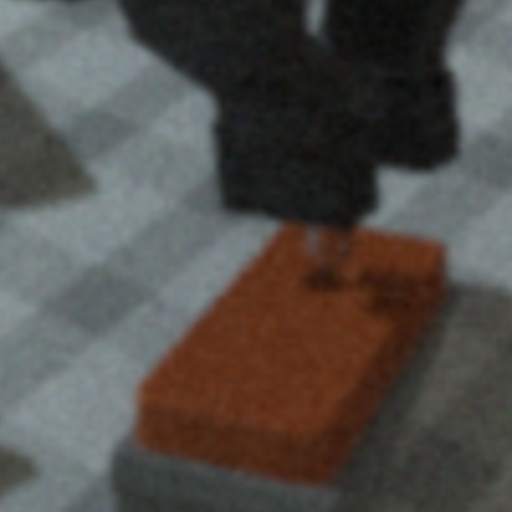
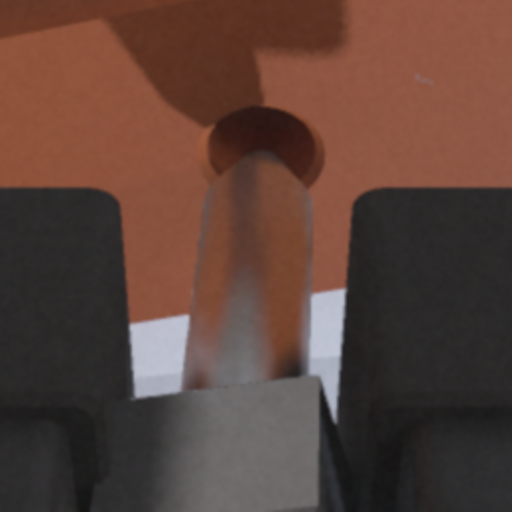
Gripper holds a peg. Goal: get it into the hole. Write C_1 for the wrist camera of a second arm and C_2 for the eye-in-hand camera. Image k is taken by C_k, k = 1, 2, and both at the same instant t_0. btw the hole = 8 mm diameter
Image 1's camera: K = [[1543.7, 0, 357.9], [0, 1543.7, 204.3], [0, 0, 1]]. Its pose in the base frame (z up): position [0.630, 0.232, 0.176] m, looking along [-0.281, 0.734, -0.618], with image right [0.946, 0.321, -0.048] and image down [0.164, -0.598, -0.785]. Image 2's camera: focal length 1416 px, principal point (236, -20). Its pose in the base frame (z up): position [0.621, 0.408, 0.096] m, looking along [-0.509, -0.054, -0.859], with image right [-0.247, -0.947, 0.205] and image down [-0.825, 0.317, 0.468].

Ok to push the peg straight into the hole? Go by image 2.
No. Swing the peg's rear end 2 degrees right, pivoting on its tip. Then push it straight in.
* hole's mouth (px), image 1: (330, 279)
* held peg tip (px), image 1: (330, 272)
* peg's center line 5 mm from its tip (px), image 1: (331, 243)
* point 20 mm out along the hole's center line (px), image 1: (332, 164)
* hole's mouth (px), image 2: (260, 155)
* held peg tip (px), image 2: (261, 165)
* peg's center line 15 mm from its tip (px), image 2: (249, 322)
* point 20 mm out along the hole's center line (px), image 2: (257, 367)
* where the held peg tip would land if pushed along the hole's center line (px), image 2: (261, 154)
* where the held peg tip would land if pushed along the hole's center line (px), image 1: (330, 279)
